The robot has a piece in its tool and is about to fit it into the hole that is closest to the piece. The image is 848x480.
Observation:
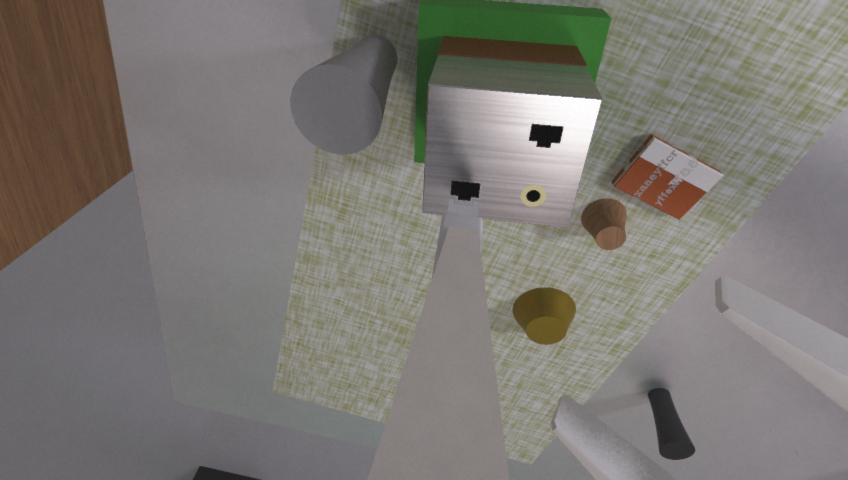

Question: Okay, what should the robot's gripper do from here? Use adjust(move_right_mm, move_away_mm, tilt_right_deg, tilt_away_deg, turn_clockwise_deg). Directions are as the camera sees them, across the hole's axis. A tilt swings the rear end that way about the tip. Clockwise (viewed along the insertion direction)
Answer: adjust(0.0, 0.0, 0, 0, 0)
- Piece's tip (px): (463, 207)
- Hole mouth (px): (465, 189)
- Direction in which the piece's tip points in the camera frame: [0.11, -0.57, 0.81]
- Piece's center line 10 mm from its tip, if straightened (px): (461, 221)
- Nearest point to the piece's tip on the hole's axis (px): (463, 207)
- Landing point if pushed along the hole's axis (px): (465, 189)
